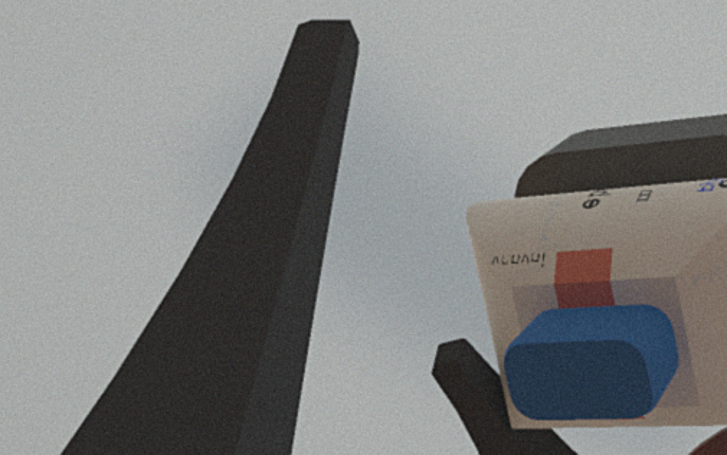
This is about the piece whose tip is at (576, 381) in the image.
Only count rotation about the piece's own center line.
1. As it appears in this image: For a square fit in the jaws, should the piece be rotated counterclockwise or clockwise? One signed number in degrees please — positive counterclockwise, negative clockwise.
8

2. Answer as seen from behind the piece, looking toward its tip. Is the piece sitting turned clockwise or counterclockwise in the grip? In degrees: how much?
counterclockwise, 8°

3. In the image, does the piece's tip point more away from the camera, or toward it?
toward

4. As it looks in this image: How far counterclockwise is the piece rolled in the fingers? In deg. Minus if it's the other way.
-8
